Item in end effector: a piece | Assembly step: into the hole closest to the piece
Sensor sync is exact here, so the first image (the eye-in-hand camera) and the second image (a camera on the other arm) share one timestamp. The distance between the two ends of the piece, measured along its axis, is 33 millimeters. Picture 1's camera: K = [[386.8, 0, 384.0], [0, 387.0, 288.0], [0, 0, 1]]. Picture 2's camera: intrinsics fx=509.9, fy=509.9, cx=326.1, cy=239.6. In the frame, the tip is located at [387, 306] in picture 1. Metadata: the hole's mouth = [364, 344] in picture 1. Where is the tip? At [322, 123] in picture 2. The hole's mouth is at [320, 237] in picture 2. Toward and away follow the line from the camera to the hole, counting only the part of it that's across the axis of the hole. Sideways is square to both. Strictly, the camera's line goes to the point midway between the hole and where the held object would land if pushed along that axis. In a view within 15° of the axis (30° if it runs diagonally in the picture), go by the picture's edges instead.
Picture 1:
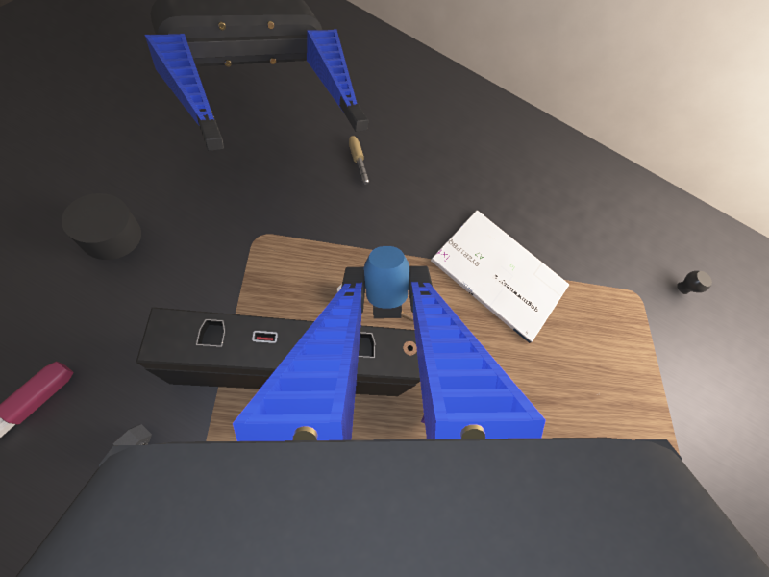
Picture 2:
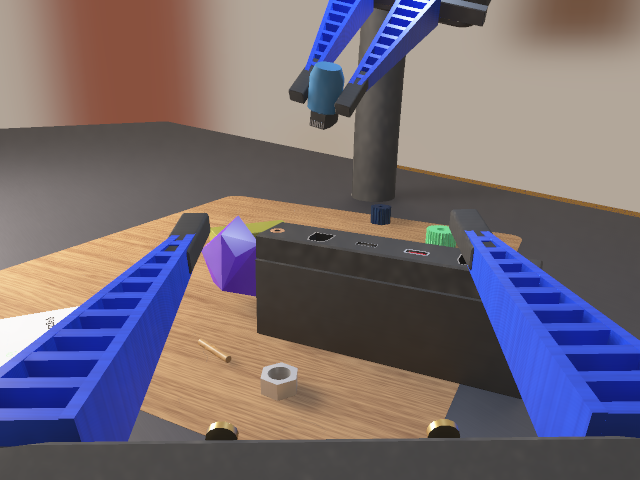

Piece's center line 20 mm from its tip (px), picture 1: [386, 278]
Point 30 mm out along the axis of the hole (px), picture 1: [372, 330]
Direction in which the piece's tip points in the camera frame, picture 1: [0.01, 0.64, 0.77]
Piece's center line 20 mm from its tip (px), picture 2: [325, 90]
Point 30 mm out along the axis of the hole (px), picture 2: [321, 190]
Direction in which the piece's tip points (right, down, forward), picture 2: [-0.11, 0.79, 0.61]
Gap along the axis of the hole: 69.3 mm
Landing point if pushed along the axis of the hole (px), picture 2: [320, 237]
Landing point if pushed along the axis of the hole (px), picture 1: [363, 344]

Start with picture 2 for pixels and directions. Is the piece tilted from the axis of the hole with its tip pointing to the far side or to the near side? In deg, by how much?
Far side, 20°

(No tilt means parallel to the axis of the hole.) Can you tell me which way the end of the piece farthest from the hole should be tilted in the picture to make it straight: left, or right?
Left

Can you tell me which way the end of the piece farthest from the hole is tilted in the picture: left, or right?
Right

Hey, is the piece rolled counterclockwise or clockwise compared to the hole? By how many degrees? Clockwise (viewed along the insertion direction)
0°

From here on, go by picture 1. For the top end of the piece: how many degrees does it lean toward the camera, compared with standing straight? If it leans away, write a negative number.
-8°

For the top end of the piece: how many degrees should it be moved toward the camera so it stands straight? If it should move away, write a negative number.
+8°
